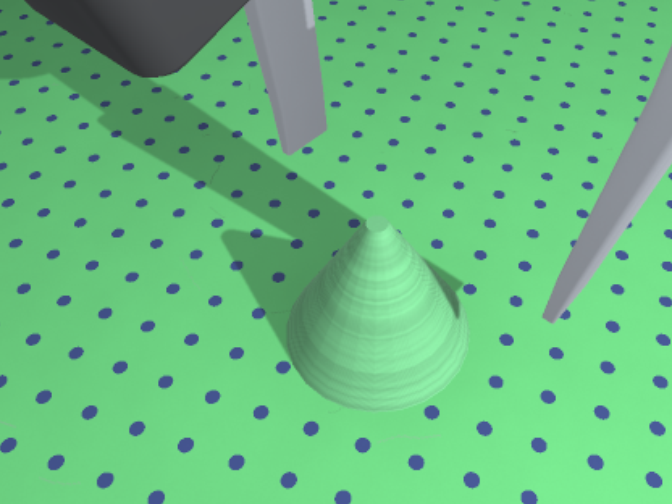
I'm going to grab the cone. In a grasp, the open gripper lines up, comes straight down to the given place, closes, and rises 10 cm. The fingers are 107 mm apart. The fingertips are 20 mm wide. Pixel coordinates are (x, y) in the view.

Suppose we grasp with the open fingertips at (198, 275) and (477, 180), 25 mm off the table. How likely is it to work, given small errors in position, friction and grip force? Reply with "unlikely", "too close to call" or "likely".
unlikely
